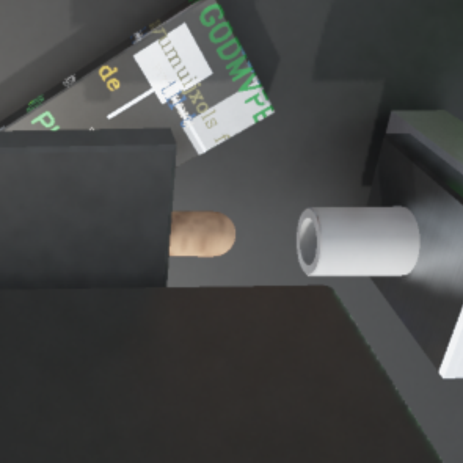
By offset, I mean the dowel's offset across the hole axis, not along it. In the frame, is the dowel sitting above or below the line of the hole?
Above

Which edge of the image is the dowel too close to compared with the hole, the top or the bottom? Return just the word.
top

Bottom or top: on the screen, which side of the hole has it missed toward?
top

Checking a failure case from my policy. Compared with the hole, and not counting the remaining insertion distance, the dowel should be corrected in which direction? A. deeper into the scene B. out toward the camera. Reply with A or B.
A
